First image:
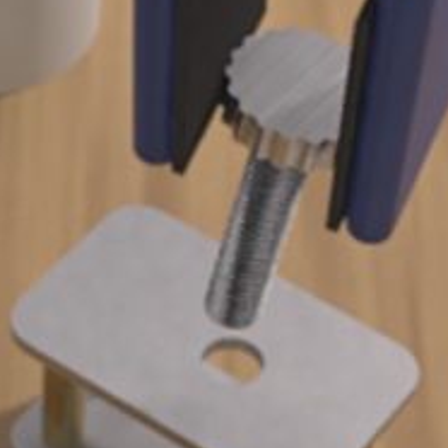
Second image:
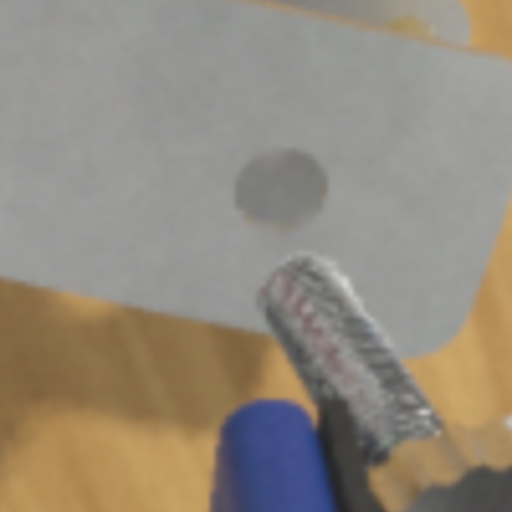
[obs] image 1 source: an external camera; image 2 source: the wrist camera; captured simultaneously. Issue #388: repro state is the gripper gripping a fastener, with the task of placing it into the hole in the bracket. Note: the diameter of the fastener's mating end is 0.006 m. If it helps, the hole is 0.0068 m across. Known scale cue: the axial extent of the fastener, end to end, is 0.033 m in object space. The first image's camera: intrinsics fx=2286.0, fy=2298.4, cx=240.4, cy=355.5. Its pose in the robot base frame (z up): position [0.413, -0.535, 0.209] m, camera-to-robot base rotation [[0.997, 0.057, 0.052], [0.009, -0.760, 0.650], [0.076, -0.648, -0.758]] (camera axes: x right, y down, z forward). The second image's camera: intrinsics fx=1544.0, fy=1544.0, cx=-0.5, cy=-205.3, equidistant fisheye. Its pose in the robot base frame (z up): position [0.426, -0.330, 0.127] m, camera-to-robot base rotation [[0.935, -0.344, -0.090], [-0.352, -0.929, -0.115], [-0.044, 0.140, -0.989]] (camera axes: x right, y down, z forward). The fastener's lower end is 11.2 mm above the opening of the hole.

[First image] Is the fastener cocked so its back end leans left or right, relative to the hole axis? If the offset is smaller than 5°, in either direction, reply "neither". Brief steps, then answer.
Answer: Tip at (232, 308)
30 mm back along its center line: (295, 108)
If it were straight, that would be at (255, 92)
The difference has a component of 41.4 px right
At about 10.81 px/mm, that's 41.4 / 10.81 = 3.8 mm
Its back end leans asin(3.8 / 30) = 7° that way, so its tip points left
Answer: Right

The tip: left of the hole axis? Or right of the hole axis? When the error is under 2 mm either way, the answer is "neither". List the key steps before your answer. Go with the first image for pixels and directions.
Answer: Tip at (232, 308), hole at (232, 361)
Gap along the axis ≈ 11.2 mm
Pushed straight in, it lands at (224, 378)
Its miss has a component of 6.4 px left
Scale that way ≈ 9.37 px/mm
Offset = 6.4 / 9.37 = 0.7 mm
Answer: neither

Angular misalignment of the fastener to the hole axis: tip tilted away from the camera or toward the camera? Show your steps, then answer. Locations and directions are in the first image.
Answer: Tip at (232, 308)
30 mm back along its center line: (295, 108)
If it were straight, that would be at (255, 92)
The difference has a component of 9.4 px toward the camera
At about 7.44 px/mm, that's 9.4 / 7.44 = 1.3 mm
Its back end leans asin(1.3 / 30) = 2° that way, so its tip points away from the camera
Answer: Away

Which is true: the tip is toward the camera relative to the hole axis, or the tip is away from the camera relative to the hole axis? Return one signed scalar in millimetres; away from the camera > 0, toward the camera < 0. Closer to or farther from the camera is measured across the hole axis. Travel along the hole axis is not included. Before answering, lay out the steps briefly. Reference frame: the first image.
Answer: The first image: tip at (232, 308), hole at (232, 361)
The second image: tip at (300, 290), hole at (280, 191)
Let g be the gap along the axis, d the offset away from the first image's camera, and s the offset to the right in the first image
s ≈ -0.7 mm
In the first image it looks 5.4 mm out along the axis: 0.65 g + 0.76 d = 5.4
In the second image it looks 6.8 mm out along the axis: 0.41 g - 0.91 d + 0.05 s = 6.8
Solving: g = 11.2 mm, d = -2.5 mm
Answer: -2.5
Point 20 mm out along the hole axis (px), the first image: (247, 232)
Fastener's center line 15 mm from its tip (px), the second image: (368, 401)
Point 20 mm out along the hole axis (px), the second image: (321, 316)
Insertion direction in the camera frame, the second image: [0.04, -0.14, 0.99]
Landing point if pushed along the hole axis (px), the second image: (279, 223)

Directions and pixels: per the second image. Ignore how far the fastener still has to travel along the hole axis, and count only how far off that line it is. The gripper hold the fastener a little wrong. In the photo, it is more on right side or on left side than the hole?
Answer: Left side

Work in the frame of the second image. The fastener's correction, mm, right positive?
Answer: 0.8 mm
